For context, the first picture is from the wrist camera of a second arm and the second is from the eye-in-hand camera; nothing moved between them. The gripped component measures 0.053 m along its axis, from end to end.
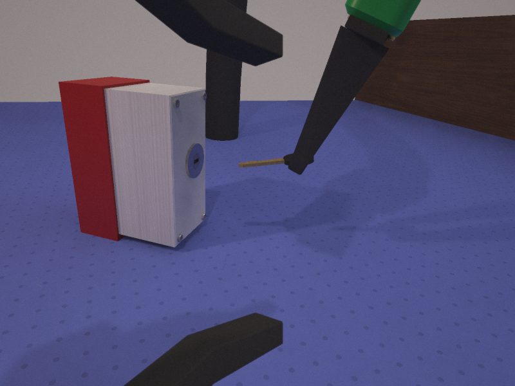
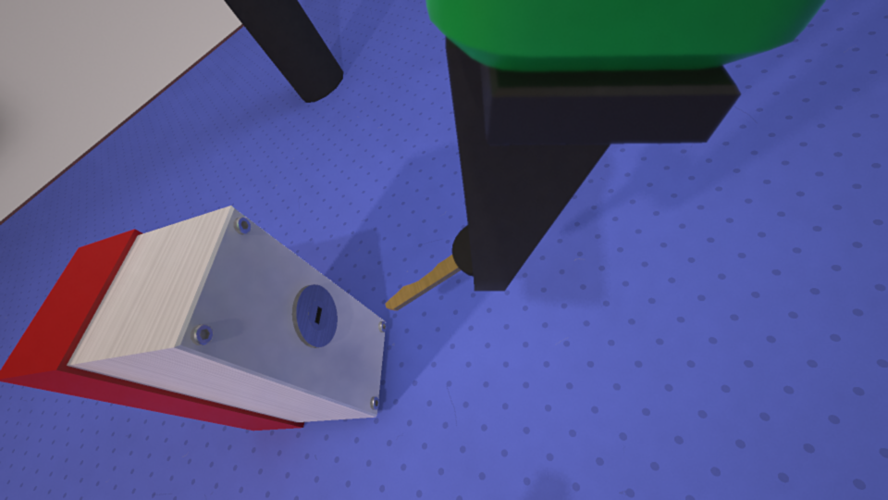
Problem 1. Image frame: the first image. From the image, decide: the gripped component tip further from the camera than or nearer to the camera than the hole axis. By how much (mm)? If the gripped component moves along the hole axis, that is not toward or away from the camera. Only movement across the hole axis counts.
Nearer, 4.1 mm

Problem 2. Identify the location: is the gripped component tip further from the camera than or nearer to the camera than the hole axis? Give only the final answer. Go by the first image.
Nearer

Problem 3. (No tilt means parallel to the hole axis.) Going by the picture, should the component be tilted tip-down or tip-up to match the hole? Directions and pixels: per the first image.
tip-up

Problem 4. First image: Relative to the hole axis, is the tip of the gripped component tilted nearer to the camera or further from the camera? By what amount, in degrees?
Nearer, 15.3°

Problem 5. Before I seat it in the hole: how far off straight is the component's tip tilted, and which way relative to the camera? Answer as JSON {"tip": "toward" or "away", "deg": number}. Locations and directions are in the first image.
{"tip": "toward", "deg": 15.3}

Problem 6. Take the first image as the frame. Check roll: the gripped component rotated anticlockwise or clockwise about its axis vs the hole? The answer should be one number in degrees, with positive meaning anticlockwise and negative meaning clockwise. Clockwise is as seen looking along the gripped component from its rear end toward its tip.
0.2
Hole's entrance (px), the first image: (196, 161)
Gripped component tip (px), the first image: (238, 165)
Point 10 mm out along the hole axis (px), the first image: (208, 162)
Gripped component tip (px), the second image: (387, 306)
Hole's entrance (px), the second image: (318, 315)
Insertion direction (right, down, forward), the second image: [-0.92, 0.20, 0.33]
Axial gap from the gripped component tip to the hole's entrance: 35.4 mm
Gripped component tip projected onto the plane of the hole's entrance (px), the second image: (312, 319)
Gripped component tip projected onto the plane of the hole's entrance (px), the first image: (194, 158)

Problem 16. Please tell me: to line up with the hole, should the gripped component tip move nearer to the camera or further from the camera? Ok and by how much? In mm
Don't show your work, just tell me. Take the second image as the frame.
Further, 4.3 mm

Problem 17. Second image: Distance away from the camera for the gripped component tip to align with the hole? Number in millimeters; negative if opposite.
4.3
